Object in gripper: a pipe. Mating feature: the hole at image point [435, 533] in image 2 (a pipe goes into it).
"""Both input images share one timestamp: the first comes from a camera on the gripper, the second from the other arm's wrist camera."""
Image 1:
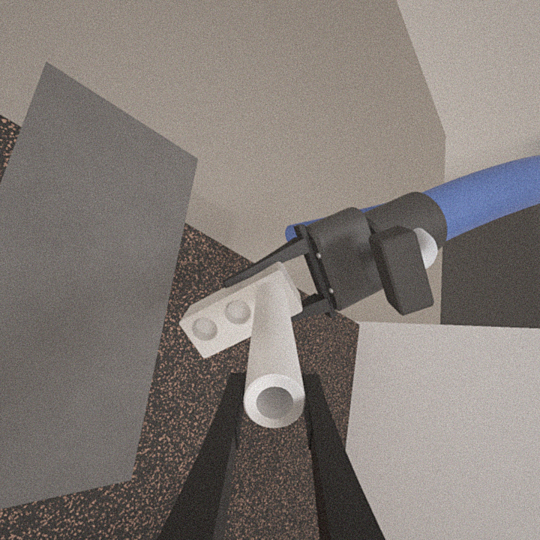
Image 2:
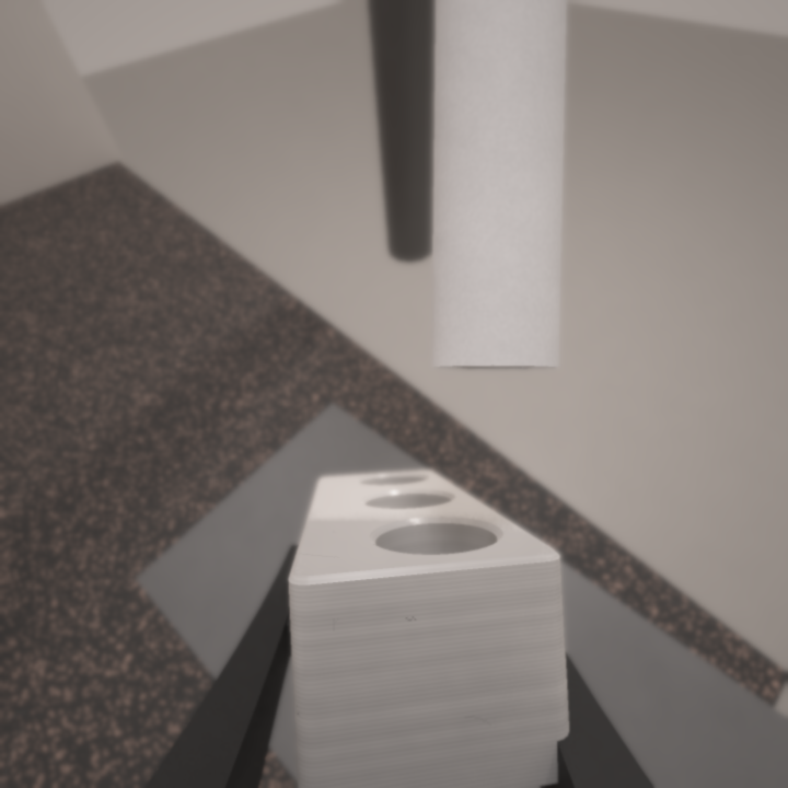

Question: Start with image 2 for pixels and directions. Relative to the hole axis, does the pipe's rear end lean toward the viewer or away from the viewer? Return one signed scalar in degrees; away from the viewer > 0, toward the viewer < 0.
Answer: -3

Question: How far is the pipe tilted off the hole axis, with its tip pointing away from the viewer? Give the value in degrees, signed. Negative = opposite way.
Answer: 3

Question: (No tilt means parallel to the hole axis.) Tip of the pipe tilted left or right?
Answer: Left

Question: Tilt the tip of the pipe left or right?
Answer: Right

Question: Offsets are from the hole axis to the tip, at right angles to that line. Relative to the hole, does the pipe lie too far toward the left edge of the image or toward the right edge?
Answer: It lies too far toward the right edge.

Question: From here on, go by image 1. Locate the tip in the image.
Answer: (271, 295)

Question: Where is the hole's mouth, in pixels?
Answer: (272, 295)

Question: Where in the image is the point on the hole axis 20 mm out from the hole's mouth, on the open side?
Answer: (271, 306)

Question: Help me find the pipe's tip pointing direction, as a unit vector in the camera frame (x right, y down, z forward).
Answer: [-0.02, -0.25, 0.97]

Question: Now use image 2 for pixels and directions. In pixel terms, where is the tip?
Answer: (493, 367)

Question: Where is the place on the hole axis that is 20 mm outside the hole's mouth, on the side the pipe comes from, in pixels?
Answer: (430, 419)

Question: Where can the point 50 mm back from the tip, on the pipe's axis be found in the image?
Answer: (498, 62)

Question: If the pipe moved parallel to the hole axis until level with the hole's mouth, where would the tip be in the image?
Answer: (501, 536)

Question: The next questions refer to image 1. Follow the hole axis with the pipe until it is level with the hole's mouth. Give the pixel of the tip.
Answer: (271, 282)

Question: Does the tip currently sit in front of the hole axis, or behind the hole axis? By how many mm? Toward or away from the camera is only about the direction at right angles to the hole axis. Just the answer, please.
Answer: In front, 11.4 mm
